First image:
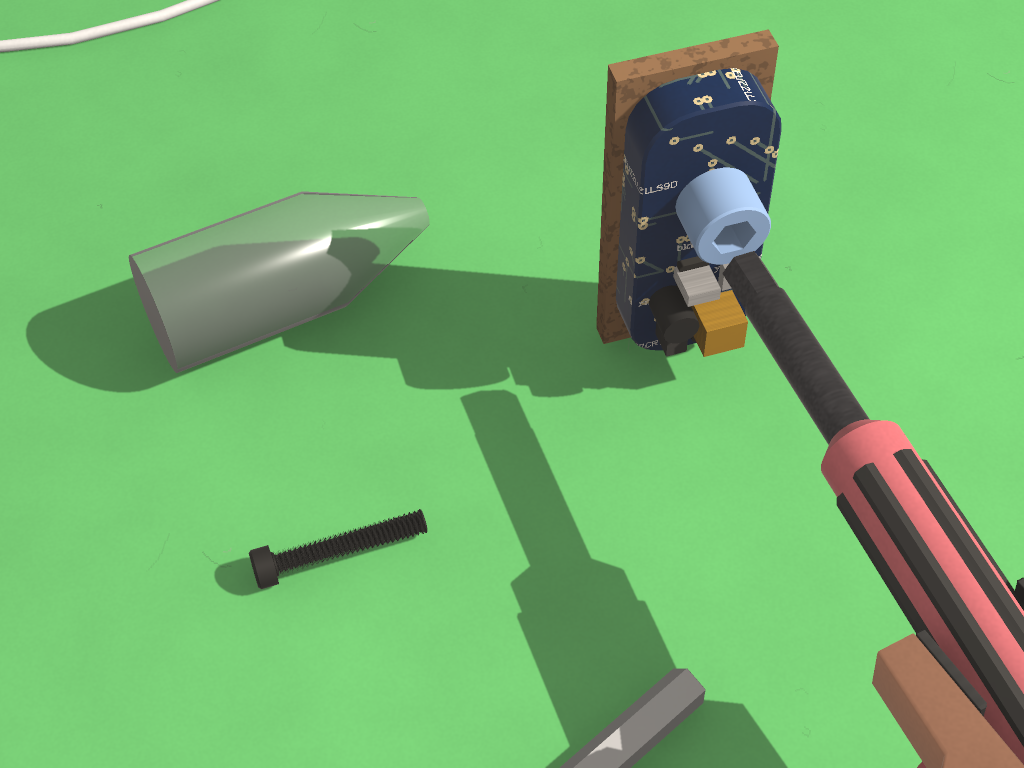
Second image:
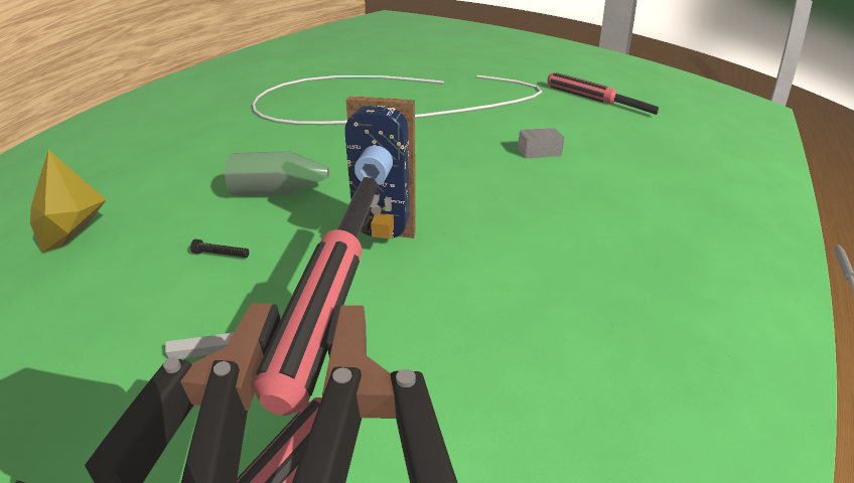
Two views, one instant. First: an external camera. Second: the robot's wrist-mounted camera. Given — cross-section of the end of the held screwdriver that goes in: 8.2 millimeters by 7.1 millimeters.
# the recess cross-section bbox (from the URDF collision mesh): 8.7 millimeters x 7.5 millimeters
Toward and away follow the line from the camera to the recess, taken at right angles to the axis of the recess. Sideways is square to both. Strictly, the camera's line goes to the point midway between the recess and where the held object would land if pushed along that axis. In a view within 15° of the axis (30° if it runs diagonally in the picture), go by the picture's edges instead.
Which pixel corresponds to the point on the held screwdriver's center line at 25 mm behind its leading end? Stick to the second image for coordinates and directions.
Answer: [355, 215]
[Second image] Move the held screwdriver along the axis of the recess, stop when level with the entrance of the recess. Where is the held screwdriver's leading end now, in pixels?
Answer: [371, 180]
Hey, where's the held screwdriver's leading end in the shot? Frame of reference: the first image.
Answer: [741, 265]
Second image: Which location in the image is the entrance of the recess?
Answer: [370, 171]
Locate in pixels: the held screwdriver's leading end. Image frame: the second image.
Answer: [369, 184]
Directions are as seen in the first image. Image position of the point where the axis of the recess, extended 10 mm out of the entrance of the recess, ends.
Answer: [754, 276]
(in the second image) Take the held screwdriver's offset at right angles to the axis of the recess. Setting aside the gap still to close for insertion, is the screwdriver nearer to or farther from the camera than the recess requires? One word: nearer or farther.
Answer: farther
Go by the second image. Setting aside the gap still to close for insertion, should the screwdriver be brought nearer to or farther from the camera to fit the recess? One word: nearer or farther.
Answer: nearer
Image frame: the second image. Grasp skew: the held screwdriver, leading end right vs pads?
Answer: Yes
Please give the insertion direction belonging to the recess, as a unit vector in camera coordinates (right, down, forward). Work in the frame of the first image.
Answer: [-0.29, -0.76, 0.58]
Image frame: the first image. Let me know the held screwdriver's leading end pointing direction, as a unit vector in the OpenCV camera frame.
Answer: [-0.36, -0.72, 0.59]
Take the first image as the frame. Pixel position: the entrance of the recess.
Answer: [734, 237]
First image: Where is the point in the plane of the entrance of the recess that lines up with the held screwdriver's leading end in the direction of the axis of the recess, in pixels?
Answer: [734, 252]
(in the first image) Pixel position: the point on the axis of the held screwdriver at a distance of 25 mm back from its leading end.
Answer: [803, 362]
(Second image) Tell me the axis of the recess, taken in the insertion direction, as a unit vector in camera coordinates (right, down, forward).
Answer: [0.19, -0.60, 0.78]
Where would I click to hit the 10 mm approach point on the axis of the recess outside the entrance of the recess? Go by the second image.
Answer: [363, 183]
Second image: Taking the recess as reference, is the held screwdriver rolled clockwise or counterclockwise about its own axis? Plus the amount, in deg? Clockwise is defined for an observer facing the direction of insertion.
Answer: 0°
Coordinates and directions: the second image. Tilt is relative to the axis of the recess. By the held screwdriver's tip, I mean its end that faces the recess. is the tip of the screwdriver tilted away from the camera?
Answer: yes
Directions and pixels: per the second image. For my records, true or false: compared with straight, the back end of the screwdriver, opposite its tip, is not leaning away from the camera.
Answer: True
